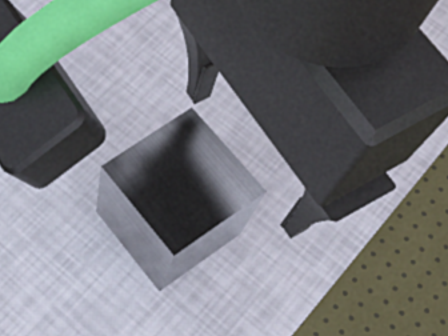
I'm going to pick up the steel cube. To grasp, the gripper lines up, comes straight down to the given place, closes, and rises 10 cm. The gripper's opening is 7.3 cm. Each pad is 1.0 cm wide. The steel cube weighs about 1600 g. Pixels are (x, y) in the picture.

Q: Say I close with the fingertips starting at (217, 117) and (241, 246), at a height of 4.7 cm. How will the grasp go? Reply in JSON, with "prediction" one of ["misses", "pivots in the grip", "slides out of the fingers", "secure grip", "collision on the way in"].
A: {"prediction": "slides out of the fingers"}
